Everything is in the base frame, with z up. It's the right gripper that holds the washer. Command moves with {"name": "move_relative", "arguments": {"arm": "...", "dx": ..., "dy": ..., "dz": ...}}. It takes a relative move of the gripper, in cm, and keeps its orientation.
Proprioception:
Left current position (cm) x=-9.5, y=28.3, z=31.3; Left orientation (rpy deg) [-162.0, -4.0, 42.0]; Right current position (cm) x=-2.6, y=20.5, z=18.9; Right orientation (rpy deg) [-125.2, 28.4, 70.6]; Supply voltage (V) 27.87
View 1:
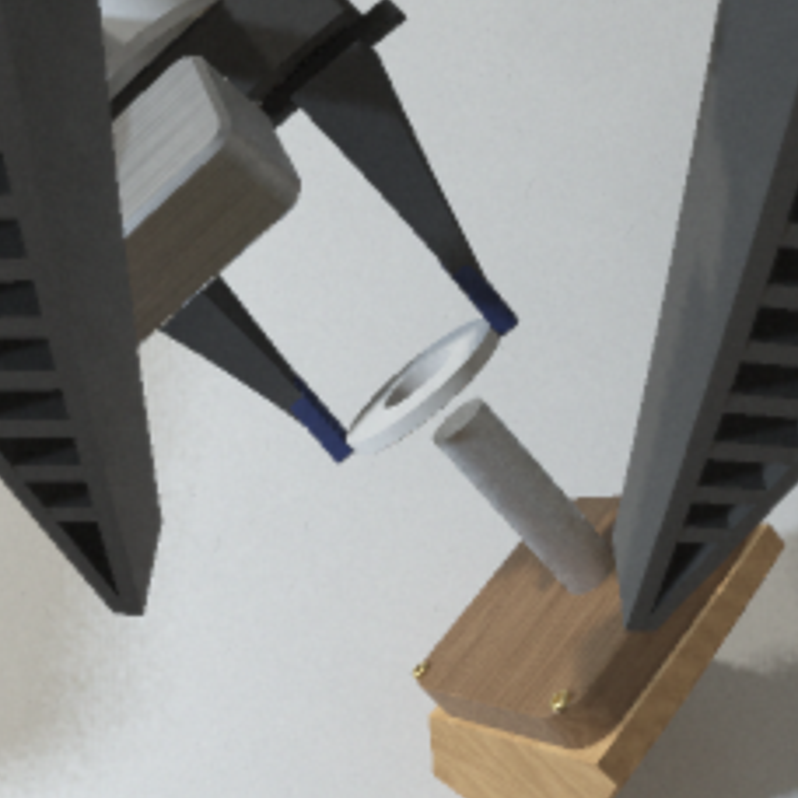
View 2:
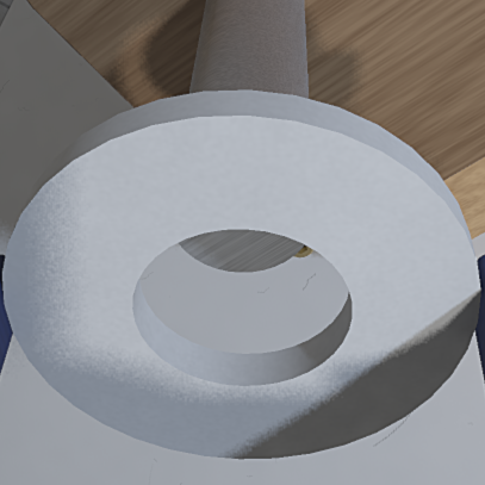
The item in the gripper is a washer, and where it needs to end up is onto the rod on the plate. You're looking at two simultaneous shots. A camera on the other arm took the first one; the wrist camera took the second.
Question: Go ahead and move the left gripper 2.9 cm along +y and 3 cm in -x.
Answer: {"name": "move_relative", "arguments": {"arm": "left", "dx": -3.0, "dy": 2.9, "dz": 0.0}}
